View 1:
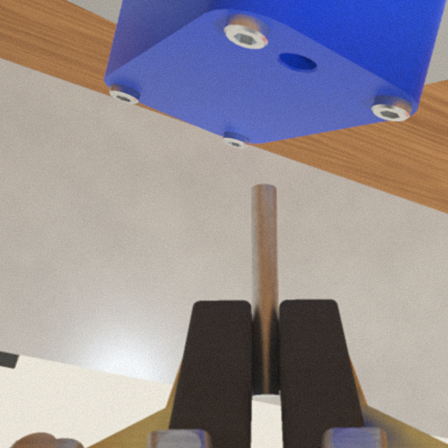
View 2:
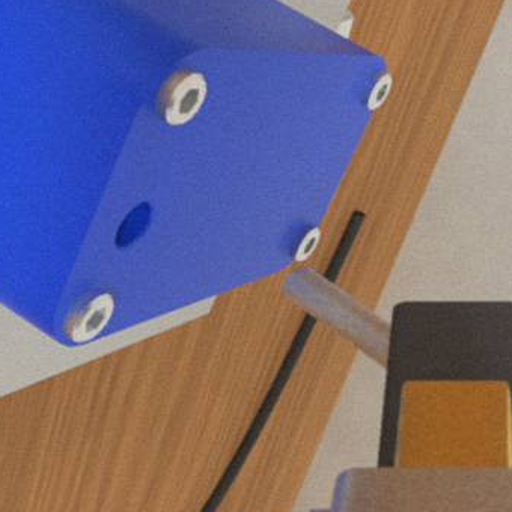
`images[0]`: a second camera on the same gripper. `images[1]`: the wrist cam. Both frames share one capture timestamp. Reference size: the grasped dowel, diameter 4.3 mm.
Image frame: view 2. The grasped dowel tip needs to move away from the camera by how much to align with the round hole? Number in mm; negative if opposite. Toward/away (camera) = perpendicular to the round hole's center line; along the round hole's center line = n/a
-4
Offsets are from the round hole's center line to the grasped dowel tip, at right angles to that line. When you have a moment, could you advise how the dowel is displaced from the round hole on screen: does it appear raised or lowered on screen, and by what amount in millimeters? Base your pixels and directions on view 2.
Raised, 4 mm
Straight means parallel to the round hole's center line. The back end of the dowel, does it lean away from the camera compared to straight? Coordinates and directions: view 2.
No
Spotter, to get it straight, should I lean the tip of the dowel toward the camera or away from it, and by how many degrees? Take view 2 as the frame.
Toward the camera, 20°
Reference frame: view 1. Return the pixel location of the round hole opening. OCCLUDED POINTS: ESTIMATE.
(297, 63)
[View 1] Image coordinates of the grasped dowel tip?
(263, 189)
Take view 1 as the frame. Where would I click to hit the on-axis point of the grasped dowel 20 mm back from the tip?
(265, 307)
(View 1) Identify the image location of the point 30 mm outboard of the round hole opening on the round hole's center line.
(249, 252)
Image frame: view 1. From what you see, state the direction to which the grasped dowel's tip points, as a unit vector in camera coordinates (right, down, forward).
[-0.01, -0.98, 0.19]
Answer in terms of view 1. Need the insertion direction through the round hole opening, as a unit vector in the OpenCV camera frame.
[0.25, -0.97, -0.05]
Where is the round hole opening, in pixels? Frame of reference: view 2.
(135, 225)
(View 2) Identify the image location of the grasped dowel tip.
(297, 281)
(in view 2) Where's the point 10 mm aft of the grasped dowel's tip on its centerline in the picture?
(355, 323)
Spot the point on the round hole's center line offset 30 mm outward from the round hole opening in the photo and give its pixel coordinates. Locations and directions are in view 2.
(349, 360)
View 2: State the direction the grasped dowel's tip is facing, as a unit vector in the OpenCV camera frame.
[-0.74, -0.41, 0.53]
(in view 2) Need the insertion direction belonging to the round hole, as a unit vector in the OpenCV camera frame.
[-0.85, -0.48, 0.20]
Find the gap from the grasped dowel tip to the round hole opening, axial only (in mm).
19
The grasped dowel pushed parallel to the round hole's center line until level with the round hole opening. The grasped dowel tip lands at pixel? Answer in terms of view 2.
(168, 202)
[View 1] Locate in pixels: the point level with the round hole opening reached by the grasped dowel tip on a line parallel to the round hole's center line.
(292, 75)
